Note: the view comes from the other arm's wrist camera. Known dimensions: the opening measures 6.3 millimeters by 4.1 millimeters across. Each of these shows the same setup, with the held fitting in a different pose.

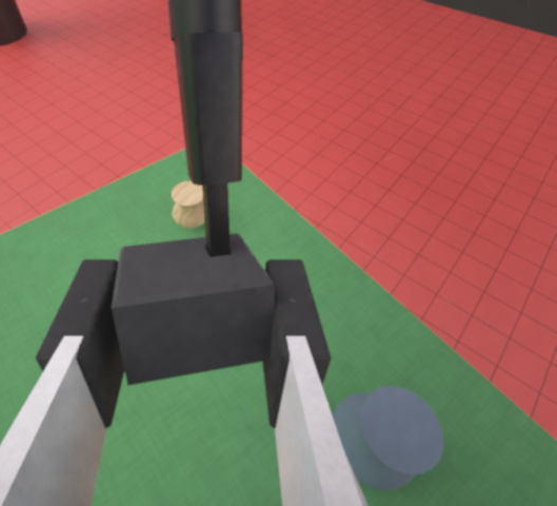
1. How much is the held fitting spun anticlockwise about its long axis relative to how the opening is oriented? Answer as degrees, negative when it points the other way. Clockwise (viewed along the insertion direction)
0.0
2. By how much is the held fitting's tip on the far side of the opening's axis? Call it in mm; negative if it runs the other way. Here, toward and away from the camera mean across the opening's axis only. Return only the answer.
0.0
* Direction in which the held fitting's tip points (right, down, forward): [0.05, 0.91, 0.42]

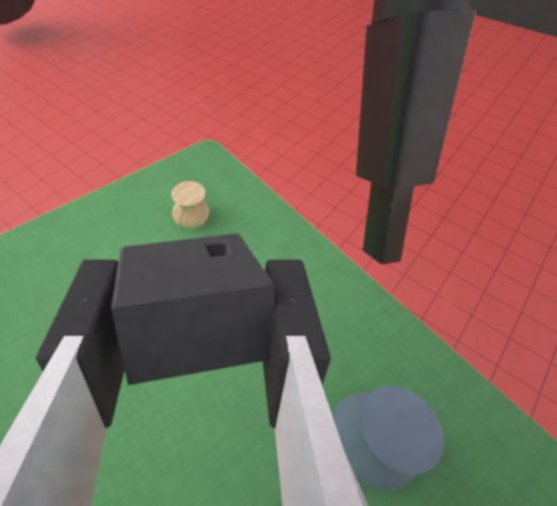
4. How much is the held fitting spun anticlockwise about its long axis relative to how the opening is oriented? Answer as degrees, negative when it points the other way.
0.0
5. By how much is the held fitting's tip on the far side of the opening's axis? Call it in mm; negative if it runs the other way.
-0.6
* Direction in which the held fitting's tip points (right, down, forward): [0.06, 0.90, 0.43]

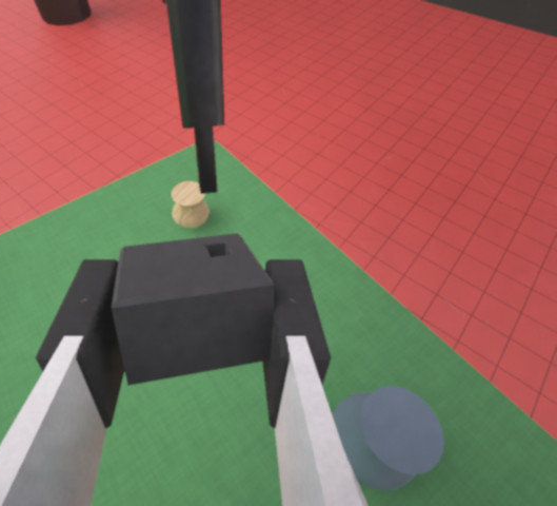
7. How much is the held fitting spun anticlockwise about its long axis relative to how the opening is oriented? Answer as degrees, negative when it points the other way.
-5.5
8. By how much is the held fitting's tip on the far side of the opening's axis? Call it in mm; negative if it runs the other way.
15.0
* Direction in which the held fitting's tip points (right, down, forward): [0.07, 0.90, 0.44]
